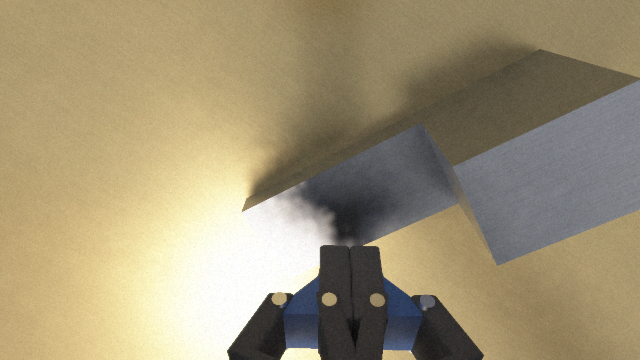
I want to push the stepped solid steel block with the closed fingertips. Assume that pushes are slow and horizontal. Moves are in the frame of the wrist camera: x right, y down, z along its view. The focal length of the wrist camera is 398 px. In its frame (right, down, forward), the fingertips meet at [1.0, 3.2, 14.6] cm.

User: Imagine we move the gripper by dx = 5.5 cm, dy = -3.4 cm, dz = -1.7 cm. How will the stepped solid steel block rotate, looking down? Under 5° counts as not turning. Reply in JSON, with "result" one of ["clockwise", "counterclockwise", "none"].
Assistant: {"result": "counterclockwise"}
